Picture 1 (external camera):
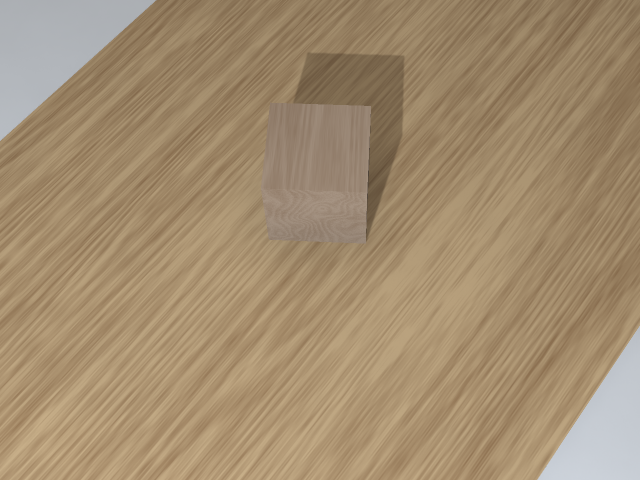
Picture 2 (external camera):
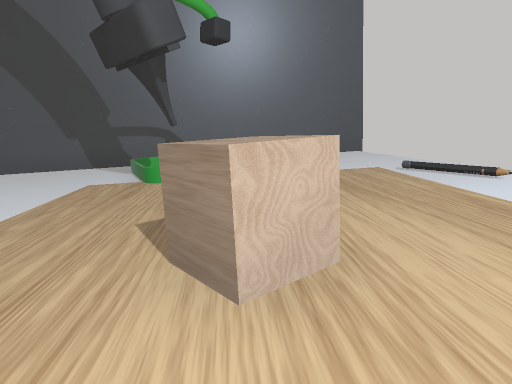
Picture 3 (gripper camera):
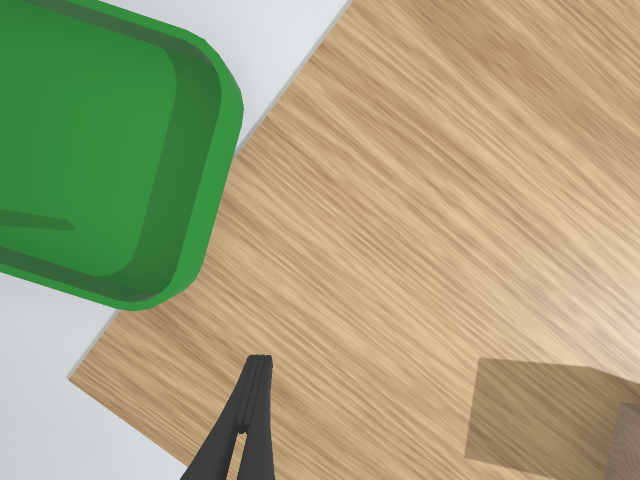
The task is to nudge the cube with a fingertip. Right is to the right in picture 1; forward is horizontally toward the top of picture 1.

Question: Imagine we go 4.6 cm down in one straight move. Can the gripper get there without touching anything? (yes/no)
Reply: yes
